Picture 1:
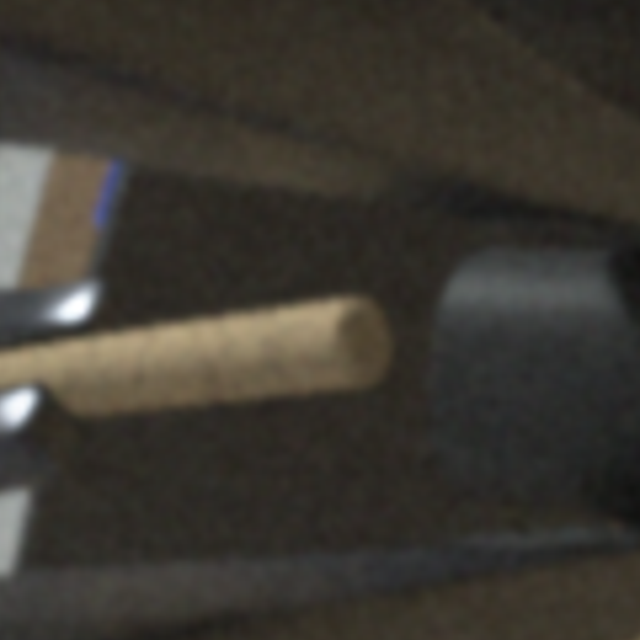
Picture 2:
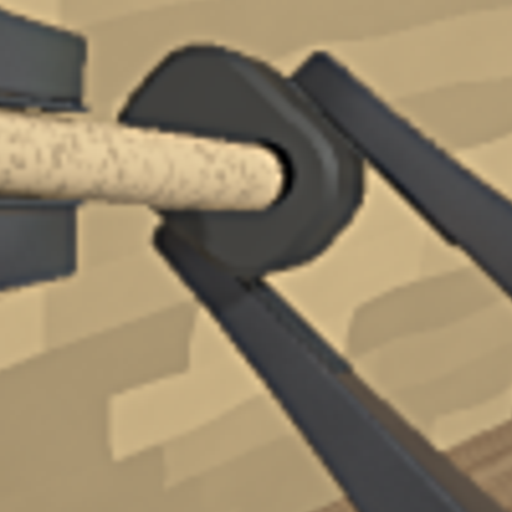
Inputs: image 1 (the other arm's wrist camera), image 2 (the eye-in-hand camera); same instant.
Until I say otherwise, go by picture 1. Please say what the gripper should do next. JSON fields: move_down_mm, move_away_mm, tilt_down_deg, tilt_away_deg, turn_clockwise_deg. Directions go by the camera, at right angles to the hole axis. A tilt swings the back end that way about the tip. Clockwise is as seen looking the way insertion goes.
{"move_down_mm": 0.4, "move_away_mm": 1.3, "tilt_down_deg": -6, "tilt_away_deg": -9, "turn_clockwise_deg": 0}
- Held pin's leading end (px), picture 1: (368, 341)
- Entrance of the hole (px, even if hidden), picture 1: (482, 350)
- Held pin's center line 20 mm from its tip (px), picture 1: (215, 360)
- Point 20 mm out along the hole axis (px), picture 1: (289, 343)
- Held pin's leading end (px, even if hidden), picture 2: (253, 179)
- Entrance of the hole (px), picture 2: (264, 173)
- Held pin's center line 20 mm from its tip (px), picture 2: (169, 170)
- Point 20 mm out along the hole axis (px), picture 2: (221, 171)
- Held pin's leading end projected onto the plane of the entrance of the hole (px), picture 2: (274, 179)
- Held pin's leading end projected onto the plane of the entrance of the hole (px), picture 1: (474, 345)
